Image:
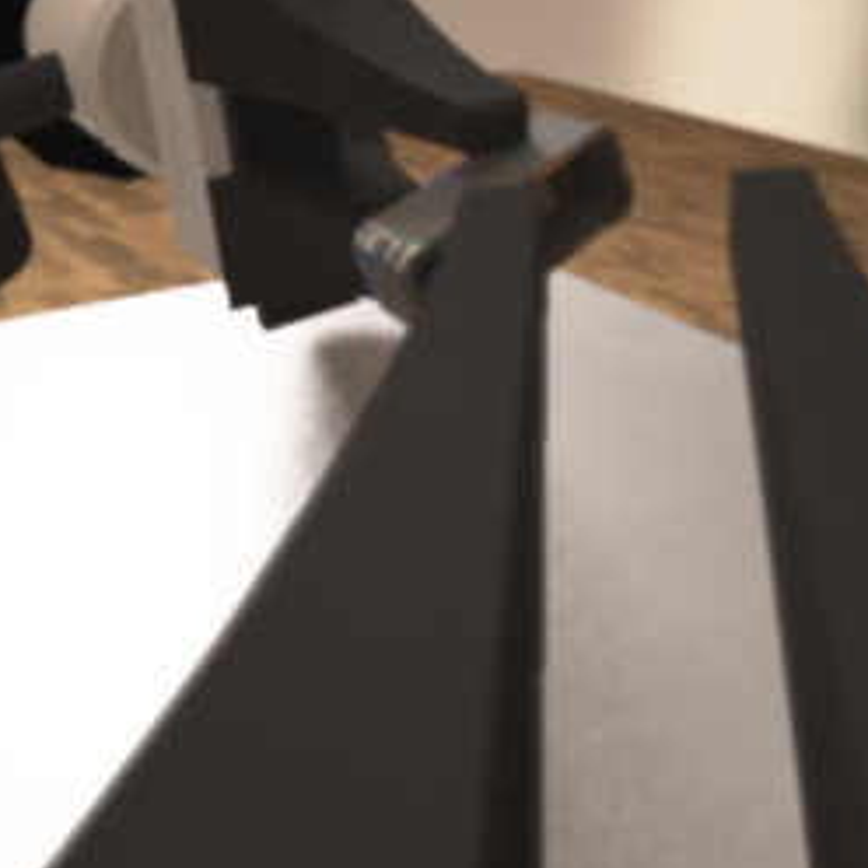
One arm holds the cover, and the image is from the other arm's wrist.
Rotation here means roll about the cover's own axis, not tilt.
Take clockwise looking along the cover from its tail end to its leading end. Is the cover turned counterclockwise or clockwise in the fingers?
Clockwise
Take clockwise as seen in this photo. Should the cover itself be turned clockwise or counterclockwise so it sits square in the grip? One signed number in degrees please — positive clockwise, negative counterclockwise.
18
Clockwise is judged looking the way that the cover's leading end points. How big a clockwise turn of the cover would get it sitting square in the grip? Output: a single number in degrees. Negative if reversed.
-18
